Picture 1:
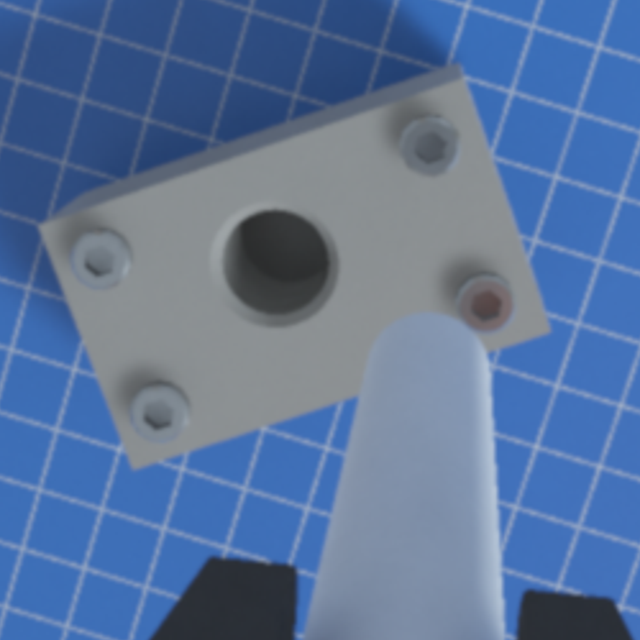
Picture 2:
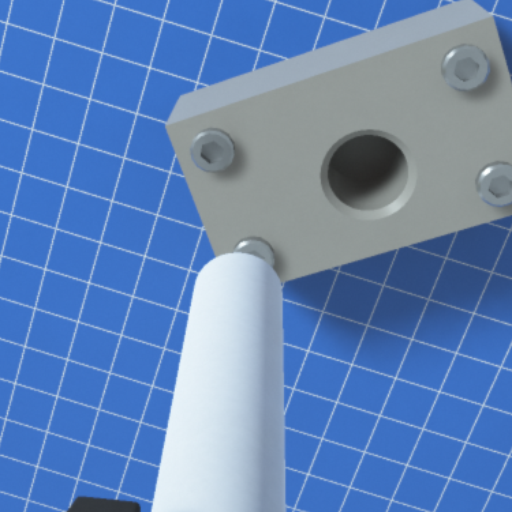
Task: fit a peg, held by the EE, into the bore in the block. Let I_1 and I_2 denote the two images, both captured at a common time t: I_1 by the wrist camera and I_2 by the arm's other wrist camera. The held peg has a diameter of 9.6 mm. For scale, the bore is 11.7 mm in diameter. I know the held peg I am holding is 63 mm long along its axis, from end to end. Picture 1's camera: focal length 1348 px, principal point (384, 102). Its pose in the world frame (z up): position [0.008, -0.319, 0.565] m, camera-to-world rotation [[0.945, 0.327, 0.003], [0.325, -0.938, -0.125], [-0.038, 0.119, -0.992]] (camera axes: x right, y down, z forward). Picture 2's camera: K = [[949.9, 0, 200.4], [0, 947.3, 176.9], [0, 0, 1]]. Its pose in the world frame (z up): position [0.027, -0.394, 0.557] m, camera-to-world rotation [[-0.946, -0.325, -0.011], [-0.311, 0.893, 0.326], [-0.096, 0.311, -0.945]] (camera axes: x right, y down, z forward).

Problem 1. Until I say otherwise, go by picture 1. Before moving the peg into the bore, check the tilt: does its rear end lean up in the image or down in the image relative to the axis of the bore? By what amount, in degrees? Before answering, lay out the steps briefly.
Tip at (428, 368)
30 mm back along its center line: (413, 534)
If it were straight, that would be at (425, 535)
The difference has a component of 1.1 px up in the image
At about 16.9 px/mm, that's 1.1 / 16.9 = 0.1 mm
Its rear end leans asin(0.1 / 30) = 0° that way
Final answer: 0°
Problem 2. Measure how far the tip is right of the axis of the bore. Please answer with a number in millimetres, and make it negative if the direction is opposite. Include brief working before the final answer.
Tip at (428, 368), bore at (274, 264)
Gap along the axis ≈ 37.9 mm
Pushed straight in, it lands at (430, 256)
Its miss has a component of 155.9 px right
Scale that way ≈ 9.35 px/mm
Offset = 155.9 / 9.35 = 16.7 mm
Final answer: +16.7
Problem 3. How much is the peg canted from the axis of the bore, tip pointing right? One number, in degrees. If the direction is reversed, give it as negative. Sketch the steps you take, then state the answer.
Tip at (428, 368)
30 mm back along its center line: (413, 534)
If it were straight, that would be at (425, 535)
The difference has a component of 11.4 px left
At about 17.72 px/mm, that's 11.4 / 17.72 = 0.6 mm
Its rear end leans asin(0.6 / 30) = 1° that way, so its tip points right
Final answer: +1
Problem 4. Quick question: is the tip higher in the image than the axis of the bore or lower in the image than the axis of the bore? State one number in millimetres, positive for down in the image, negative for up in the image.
-1.1
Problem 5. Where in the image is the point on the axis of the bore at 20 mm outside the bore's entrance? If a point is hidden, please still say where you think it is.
(248, 316)
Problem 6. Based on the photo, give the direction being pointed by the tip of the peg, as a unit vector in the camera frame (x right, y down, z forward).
[0.06, -0.12, 0.99]
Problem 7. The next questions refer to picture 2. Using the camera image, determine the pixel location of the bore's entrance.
(368, 175)
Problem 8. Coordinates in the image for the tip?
(238, 289)
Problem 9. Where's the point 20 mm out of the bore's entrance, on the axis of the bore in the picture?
(379, 224)
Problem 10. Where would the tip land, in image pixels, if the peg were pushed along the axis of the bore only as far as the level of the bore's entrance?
(253, 180)
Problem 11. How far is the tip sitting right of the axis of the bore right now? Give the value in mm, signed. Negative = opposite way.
-16.7
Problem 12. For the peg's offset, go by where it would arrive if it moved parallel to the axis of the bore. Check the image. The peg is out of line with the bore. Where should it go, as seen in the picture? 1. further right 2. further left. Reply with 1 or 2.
1
